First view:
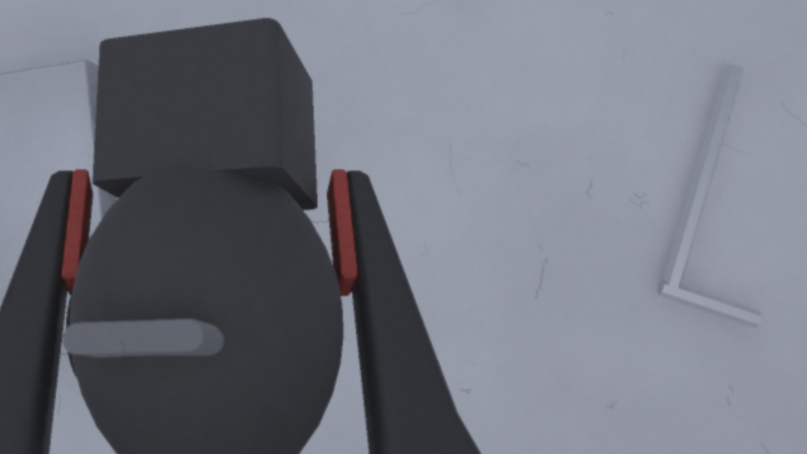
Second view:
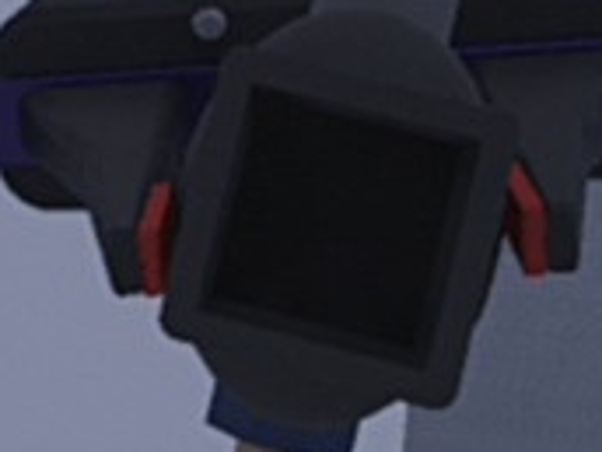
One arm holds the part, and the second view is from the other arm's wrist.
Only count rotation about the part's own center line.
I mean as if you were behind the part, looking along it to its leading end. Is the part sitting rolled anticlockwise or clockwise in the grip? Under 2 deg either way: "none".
Anticlockwise
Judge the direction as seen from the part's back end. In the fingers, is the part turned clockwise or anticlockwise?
Anticlockwise
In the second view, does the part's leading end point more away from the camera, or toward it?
Toward
